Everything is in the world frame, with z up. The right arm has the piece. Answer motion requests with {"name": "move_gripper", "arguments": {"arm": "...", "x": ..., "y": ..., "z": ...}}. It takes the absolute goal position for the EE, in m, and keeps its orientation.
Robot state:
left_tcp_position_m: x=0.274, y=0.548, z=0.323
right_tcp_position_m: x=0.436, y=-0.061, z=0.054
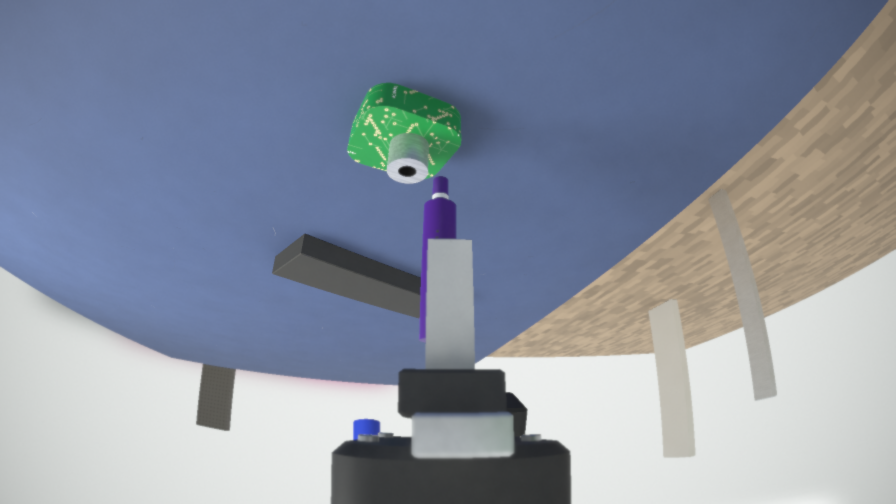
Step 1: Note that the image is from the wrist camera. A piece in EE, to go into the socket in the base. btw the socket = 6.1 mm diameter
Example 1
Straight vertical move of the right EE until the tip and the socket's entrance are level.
{"name": "move_gripper", "arguments": {"arm": "right", "x": 0.436, "y": -0.061, "z": 0.054}}
